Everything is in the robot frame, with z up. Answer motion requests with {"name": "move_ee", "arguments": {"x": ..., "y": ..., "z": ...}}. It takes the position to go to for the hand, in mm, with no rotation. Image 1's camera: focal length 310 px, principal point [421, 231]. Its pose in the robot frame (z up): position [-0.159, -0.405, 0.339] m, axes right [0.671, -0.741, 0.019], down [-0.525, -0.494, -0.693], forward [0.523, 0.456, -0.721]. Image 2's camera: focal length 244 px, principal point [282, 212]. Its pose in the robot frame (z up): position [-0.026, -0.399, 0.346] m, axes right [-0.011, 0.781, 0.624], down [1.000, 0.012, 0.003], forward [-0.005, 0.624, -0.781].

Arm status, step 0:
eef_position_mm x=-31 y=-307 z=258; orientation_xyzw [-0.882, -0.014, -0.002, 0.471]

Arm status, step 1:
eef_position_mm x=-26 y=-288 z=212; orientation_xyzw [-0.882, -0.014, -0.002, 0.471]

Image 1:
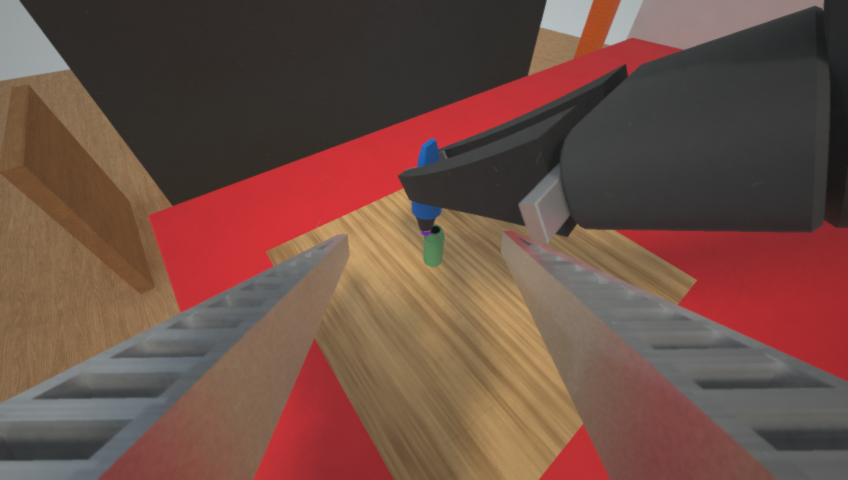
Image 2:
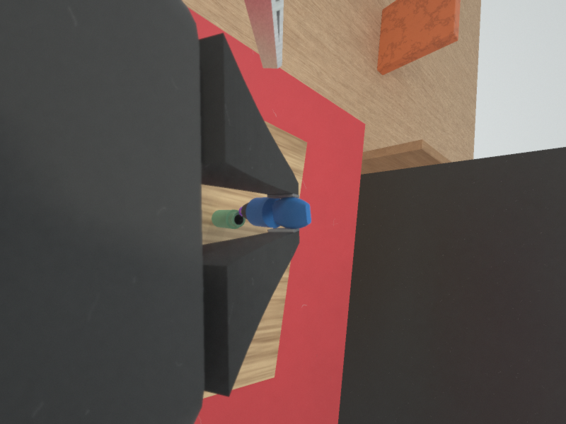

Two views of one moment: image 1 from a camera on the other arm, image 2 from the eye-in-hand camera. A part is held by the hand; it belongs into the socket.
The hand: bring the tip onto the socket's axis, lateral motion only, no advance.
{"name": "move_ee", "arguments": {"x": -19, "y": -291, "z": 212}}

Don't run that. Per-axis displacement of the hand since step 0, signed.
x=5 y=19 z=-46

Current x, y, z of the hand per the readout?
x=-26 y=-288 z=212

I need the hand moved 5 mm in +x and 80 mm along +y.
{"name": "move_ee", "arguments": {"x": -21, "y": -208, "z": 212}}
